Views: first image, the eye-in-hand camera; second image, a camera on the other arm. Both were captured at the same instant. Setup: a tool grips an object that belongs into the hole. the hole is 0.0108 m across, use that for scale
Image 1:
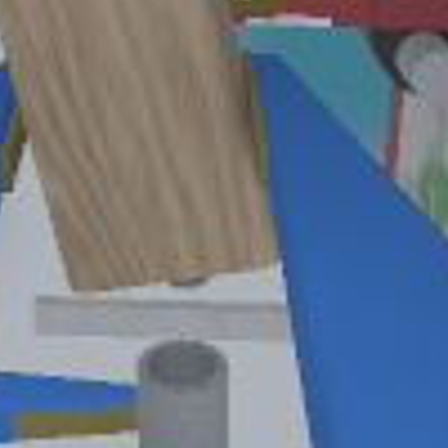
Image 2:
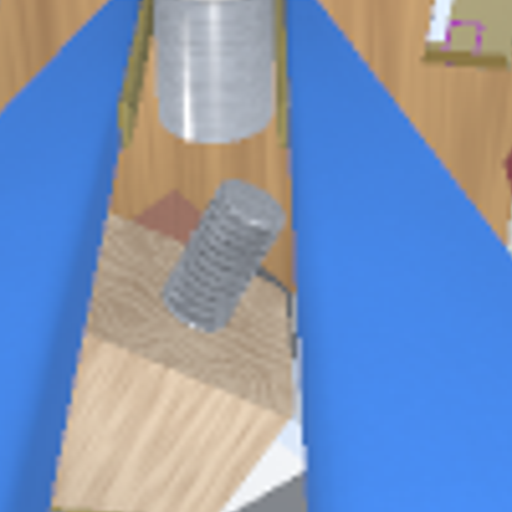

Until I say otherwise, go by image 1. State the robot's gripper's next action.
Swing the object's rear end 9 deg to the right and 27 deg further from the camera, pivoting on its tip. Shift the object 1.4 mm to the left and 4.6 mm nearer to the camera. Then guide it straight in.

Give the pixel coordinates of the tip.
x=189, y=263

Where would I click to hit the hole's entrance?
x=181, y=365

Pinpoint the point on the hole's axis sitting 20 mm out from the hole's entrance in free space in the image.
x=179, y=247

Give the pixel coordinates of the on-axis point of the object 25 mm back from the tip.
x=160, y=161

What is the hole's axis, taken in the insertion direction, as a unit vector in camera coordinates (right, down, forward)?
[0.02, 0.97, 0.25]

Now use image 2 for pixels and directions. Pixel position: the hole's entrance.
x=215, y=110

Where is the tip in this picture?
x=253, y=201

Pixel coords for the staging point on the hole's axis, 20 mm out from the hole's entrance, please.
x=218, y=240

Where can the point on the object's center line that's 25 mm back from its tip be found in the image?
x=168, y=351

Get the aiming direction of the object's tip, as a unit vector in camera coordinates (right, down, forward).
[0.46, -0.86, -0.25]

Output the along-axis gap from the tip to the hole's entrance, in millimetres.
14.8 mm

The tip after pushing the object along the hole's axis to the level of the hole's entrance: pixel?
x=253, y=104

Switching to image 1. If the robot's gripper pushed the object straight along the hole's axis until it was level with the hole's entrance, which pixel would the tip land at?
x=190, y=348

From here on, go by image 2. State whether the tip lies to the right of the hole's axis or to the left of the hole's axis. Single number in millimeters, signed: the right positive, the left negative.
4.6

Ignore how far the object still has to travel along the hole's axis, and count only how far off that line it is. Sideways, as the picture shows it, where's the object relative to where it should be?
Too far right

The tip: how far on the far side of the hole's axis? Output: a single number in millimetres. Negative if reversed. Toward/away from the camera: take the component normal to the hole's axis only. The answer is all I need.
1.3
